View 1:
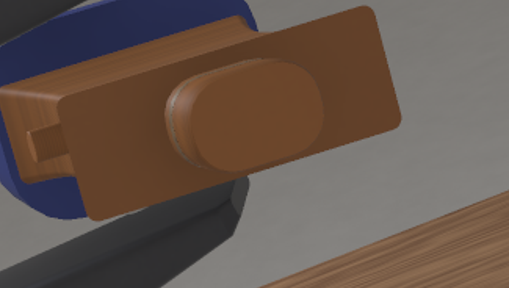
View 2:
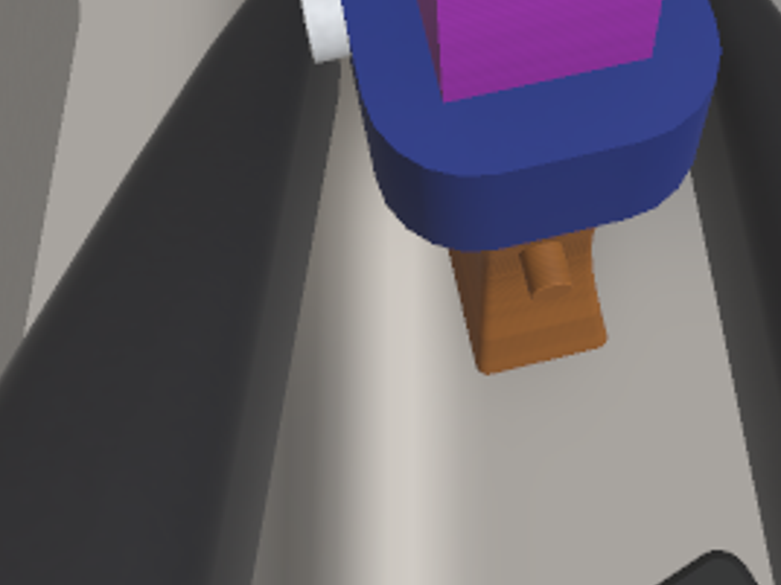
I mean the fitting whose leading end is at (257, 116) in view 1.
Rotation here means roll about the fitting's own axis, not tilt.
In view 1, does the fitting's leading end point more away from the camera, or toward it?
toward
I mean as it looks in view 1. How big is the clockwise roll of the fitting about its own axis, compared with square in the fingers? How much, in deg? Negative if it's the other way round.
14
